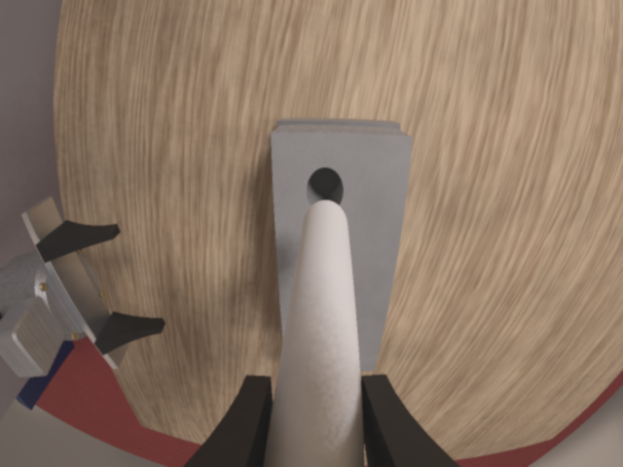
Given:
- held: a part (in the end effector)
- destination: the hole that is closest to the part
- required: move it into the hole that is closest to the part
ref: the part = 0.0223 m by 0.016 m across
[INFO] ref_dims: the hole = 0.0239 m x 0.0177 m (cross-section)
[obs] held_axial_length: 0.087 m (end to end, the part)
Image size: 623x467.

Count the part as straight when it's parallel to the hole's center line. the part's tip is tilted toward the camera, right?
yes
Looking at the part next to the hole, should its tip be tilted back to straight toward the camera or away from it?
Its tip should be tilted back away from the camera.
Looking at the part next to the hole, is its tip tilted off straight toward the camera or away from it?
Its tip is tilted off toward the camera.
